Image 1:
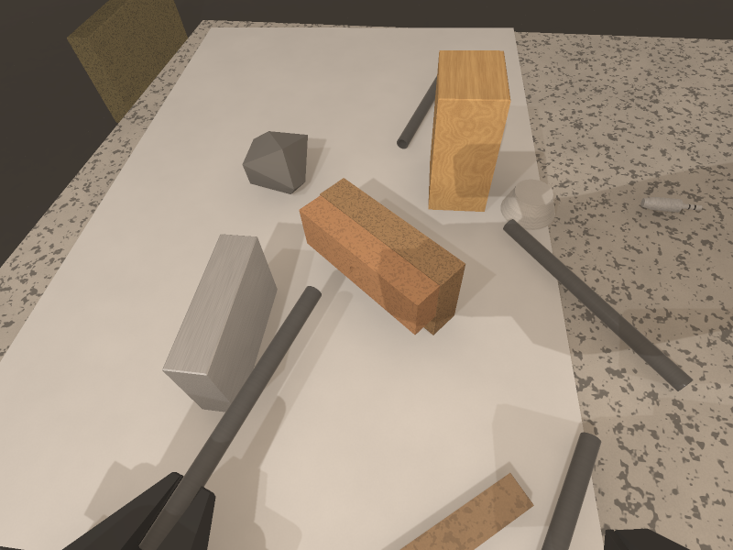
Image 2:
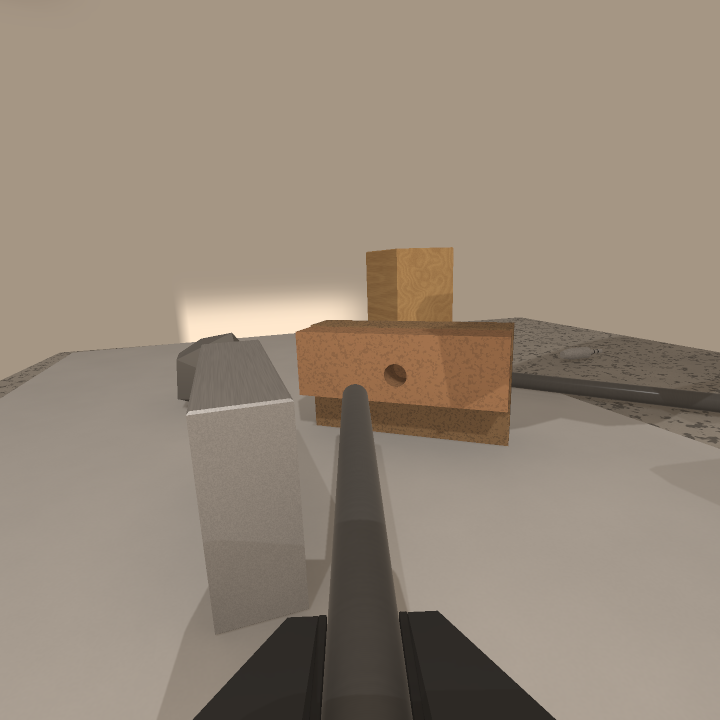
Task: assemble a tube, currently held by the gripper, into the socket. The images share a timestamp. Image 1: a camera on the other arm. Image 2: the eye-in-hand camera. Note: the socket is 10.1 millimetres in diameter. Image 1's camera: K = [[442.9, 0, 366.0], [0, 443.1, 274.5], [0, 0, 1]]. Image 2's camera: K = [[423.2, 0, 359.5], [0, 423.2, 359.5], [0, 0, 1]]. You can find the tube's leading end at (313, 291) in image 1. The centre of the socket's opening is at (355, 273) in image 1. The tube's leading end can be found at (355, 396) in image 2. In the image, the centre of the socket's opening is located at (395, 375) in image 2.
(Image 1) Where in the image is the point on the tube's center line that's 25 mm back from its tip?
(291, 327)
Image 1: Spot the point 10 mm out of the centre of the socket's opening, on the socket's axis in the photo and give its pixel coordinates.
(342, 284)
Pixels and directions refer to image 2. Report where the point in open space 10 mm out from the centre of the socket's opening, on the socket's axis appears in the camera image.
(388, 381)
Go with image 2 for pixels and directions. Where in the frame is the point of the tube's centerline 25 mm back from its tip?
(355, 418)
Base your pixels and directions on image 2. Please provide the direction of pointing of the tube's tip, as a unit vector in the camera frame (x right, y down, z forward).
[-0.02, -0.20, 0.98]
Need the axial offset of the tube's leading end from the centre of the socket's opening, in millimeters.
23.6
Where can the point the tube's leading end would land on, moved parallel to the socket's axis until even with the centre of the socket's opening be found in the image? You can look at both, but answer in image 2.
(374, 380)
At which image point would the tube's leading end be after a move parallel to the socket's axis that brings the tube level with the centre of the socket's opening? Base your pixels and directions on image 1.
(345, 267)
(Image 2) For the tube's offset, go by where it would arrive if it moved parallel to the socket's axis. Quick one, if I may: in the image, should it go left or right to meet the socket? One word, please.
right
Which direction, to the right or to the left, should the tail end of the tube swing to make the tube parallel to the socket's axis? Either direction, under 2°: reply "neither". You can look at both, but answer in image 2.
left
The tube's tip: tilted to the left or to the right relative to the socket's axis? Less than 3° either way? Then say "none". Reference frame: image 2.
left
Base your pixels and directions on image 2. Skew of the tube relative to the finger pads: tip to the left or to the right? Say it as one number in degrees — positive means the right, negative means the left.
0
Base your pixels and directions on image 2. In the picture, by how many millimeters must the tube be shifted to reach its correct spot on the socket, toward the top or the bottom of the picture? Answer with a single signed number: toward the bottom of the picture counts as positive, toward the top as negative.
-3.0 mm
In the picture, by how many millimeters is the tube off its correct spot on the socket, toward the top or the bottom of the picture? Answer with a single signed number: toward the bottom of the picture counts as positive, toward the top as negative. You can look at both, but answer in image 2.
+3.0 mm
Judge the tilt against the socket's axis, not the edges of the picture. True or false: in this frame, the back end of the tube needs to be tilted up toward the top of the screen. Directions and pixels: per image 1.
True
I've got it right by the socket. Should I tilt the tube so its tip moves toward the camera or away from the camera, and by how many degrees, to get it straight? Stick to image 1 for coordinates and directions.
Tip toward the camera, 12°
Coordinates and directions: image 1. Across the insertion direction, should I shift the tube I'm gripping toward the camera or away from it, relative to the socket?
I should shift it toward the camera.
